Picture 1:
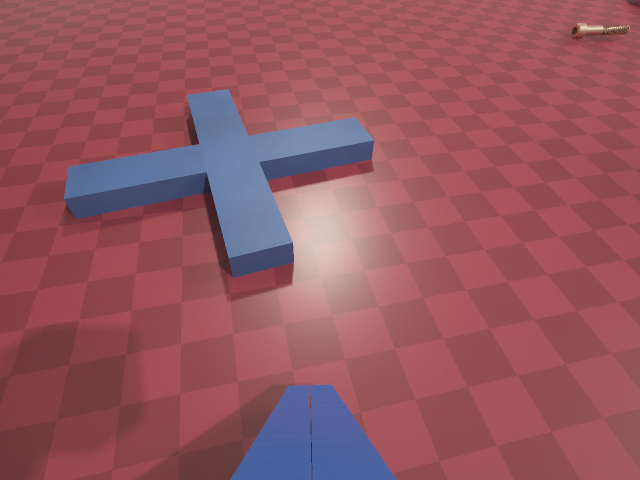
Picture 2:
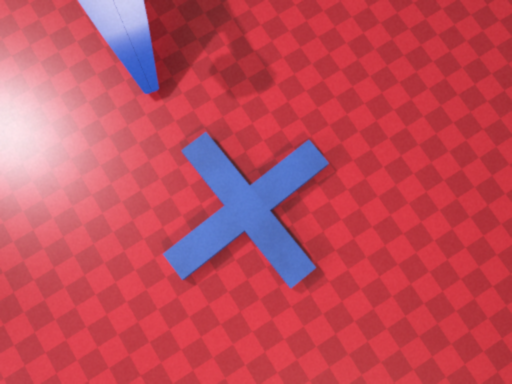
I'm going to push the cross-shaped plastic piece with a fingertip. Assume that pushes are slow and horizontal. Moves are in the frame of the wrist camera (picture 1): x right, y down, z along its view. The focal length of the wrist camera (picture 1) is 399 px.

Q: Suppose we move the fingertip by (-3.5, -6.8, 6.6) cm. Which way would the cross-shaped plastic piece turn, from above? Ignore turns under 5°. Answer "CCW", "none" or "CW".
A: none

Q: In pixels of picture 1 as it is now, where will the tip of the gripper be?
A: (241, 201)
